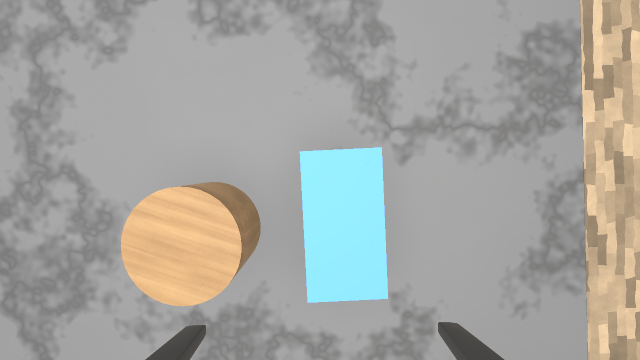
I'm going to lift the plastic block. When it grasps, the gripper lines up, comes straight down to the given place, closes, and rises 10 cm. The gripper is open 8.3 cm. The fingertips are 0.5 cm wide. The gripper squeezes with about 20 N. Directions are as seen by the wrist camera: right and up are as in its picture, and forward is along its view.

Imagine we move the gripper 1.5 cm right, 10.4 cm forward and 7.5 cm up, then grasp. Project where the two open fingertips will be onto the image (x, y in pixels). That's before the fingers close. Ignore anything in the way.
[281, 148] and [402, 147]

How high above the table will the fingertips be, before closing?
2.1 cm

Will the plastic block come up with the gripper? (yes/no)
no
